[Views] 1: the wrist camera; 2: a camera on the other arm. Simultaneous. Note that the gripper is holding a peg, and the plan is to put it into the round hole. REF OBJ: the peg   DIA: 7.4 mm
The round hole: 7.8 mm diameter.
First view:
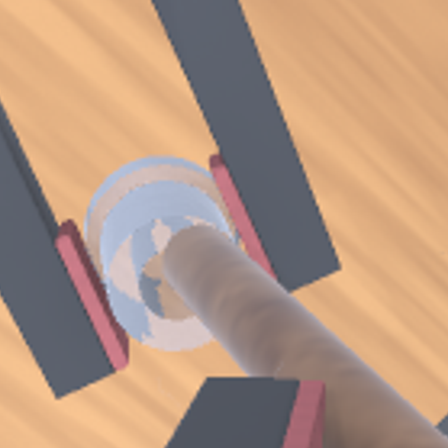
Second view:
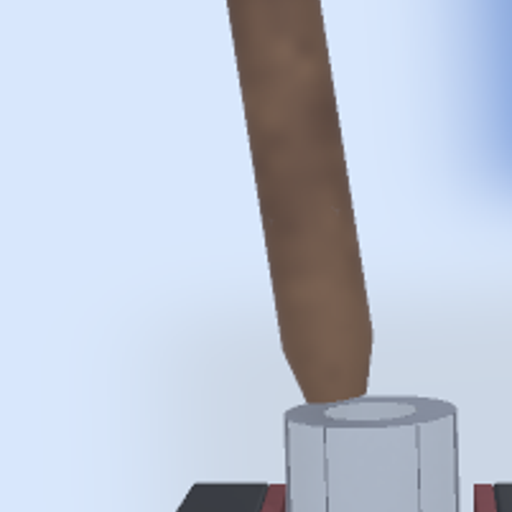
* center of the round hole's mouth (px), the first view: (177,283)
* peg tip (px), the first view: (189,250)
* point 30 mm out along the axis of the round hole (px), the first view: (207,379)
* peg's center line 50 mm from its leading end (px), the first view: (335,402)
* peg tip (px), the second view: (336,397)
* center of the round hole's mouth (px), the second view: (370,410)
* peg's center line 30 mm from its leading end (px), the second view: (277,24)
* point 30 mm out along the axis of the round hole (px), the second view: (358,43)
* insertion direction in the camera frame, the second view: [0.03, 1.00, 0.06]
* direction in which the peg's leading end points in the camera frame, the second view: [0.16, 0.99, 0.03]
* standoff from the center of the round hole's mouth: 1.8 mm
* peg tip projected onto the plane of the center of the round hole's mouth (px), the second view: (337,419)
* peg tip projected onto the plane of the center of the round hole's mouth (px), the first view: (187,246)

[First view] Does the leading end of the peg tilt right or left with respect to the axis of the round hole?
left

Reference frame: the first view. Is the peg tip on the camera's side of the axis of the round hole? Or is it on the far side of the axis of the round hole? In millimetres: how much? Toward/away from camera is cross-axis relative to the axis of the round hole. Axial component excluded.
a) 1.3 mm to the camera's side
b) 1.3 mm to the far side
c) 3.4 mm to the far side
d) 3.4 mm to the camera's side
d

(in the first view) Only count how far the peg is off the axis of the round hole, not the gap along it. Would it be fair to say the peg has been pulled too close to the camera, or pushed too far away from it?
pulled

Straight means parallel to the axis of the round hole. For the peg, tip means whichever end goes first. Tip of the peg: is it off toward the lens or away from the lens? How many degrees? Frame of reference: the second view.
Toward the lens, 2°

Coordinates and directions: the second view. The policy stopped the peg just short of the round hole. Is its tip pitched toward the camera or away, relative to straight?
Its tip is pitched toward the camera.

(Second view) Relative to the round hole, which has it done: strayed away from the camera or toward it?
toward
